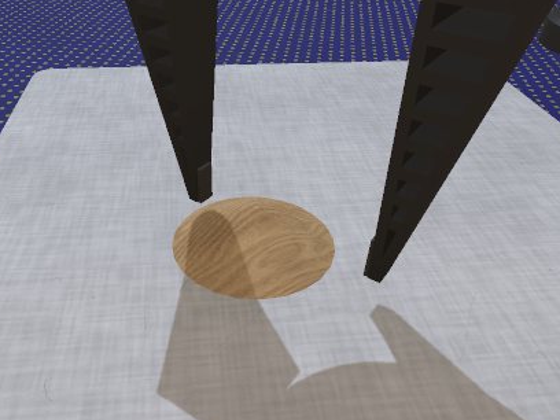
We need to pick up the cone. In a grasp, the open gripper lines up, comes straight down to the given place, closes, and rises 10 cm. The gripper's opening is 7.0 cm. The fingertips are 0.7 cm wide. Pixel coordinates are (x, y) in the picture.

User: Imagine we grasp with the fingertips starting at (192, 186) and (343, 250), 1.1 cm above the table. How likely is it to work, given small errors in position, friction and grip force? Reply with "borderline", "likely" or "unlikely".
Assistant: unlikely
